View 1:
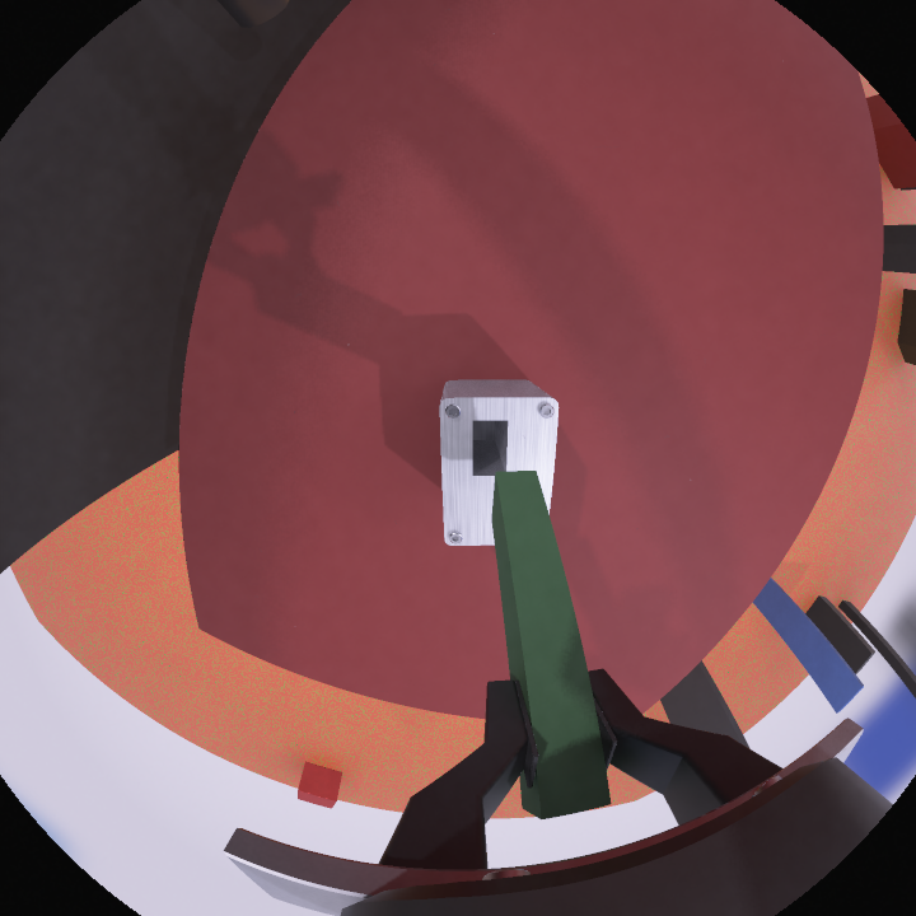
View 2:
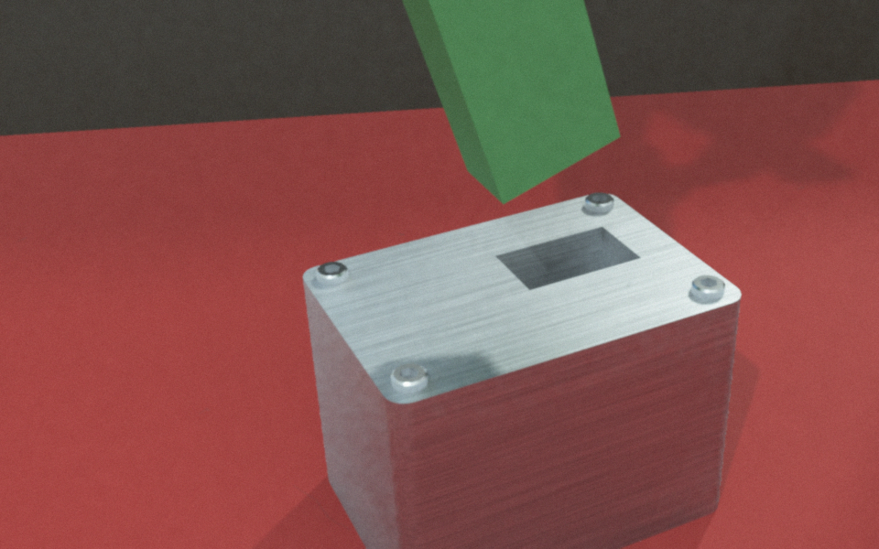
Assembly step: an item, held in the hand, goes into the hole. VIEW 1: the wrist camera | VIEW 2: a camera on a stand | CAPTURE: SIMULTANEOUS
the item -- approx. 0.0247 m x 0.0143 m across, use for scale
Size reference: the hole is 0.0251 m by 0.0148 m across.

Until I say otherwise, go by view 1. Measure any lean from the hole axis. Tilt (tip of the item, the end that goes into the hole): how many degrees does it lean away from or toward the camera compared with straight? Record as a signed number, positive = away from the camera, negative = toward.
-17.5°
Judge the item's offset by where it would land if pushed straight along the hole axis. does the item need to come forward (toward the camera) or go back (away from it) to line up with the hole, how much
forward, 10 mm
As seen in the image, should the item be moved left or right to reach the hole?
Left
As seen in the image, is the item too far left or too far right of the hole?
Too far right
